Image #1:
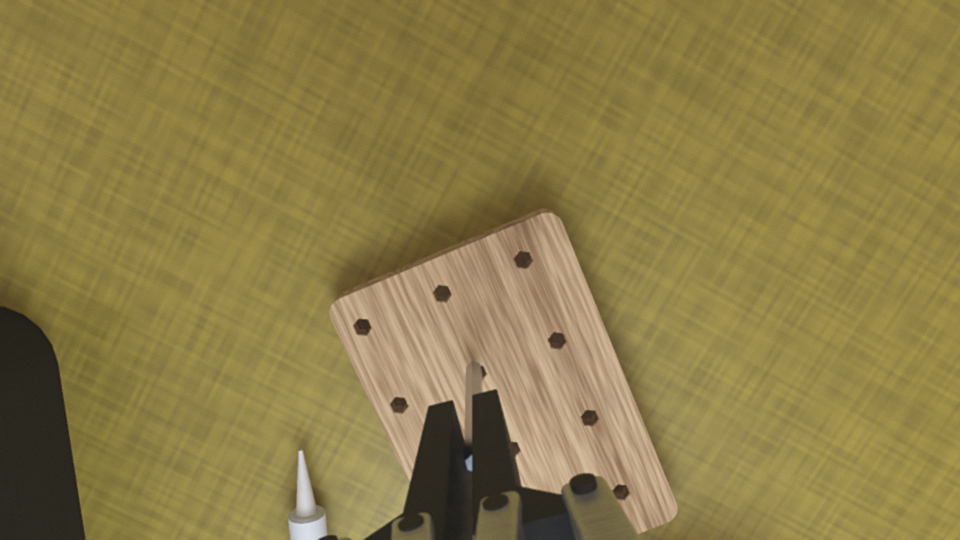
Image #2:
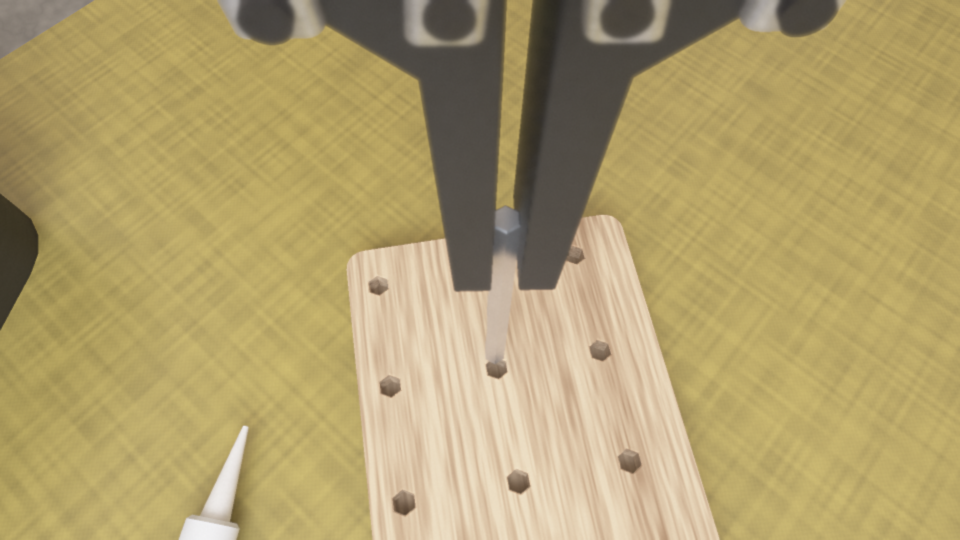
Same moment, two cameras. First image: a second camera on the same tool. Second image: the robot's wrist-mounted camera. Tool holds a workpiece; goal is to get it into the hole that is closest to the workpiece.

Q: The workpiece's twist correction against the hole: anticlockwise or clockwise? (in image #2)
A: The twist correction is anticlockwise.
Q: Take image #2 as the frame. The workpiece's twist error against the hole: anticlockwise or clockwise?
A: The twist error is clockwise.
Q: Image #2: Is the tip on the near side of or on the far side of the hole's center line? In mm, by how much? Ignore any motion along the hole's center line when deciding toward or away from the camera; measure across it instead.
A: 3 mm to the far side
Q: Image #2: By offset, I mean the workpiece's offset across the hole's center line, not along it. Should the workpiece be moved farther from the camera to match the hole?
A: No
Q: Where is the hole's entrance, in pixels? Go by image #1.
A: (477, 373)
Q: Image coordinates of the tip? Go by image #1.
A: (473, 368)
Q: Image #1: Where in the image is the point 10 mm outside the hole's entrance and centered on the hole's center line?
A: (477, 383)
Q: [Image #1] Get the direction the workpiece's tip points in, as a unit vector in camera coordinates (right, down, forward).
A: [-0.01, -0.20, 0.98]
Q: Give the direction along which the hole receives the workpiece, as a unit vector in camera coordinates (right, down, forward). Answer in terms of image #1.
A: [-0.01, -0.20, 0.98]
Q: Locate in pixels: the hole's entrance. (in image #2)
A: (496, 367)
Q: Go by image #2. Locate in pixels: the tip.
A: (494, 354)
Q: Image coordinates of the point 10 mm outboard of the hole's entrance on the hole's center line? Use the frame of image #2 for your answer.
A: (497, 355)
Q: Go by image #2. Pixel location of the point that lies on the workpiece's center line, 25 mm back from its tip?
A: (497, 319)
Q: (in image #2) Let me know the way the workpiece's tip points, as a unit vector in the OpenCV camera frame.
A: [-0.01, 0.43, 0.90]
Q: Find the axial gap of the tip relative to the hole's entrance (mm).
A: 3
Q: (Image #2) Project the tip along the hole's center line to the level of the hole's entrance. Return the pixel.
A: (494, 357)
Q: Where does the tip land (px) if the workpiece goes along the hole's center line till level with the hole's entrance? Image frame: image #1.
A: (473, 365)
